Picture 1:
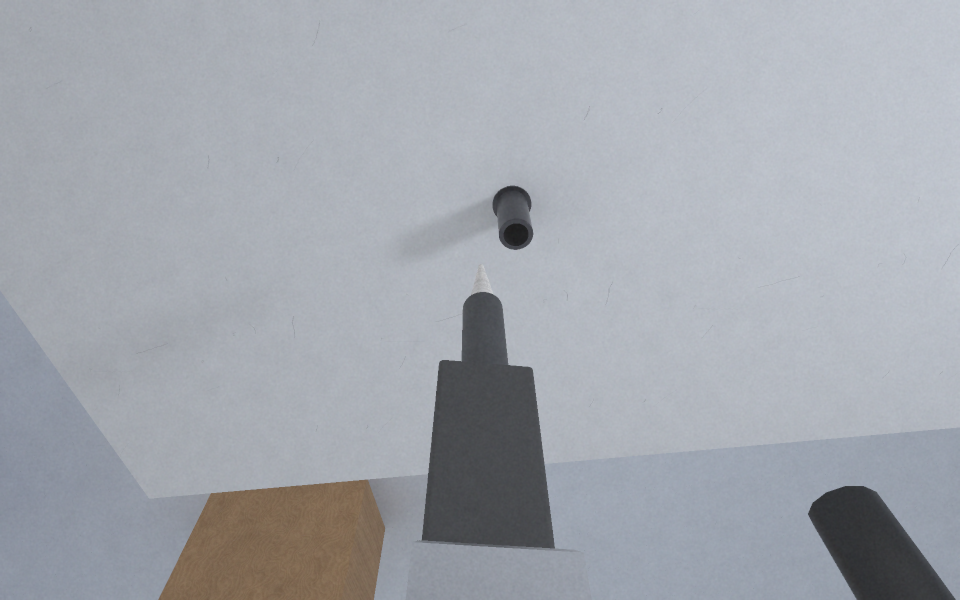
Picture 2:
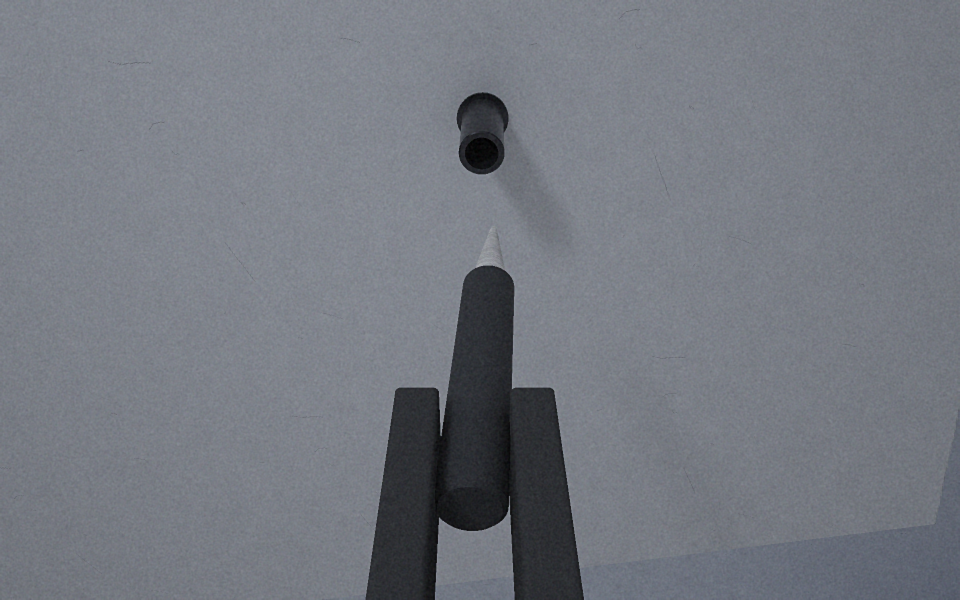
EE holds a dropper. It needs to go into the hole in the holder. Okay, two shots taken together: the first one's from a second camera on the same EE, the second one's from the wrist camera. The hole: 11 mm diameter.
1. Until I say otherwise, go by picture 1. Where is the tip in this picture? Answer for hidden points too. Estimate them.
(481, 266)
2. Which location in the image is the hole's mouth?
(516, 234)
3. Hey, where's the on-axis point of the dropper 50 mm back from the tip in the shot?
(483, 336)
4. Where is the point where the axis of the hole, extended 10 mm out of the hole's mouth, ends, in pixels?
(517, 245)
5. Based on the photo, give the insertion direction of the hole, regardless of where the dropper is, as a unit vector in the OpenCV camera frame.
[0.00, -0.54, 0.84]
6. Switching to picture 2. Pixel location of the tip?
(493, 229)
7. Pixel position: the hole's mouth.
(481, 153)
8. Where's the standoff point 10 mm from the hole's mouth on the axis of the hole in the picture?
(481, 165)
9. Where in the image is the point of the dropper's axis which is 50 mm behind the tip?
(485, 323)
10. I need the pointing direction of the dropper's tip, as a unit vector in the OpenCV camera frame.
[0.06, -0.55, 0.84]
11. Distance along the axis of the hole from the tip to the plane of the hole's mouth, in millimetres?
24.1 mm
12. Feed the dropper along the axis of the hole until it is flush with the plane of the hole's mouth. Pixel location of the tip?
(493, 195)
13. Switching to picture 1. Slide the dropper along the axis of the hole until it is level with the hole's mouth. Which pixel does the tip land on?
(480, 239)
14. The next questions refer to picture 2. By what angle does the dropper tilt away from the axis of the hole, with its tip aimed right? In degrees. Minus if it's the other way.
3
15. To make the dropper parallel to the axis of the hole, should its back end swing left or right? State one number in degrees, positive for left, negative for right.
-3
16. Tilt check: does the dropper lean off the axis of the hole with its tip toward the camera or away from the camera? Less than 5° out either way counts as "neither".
neither
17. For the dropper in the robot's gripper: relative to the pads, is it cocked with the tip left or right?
right
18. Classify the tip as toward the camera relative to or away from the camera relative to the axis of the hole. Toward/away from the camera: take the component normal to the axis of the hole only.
away
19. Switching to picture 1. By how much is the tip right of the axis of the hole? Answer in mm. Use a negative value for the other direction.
-15.6
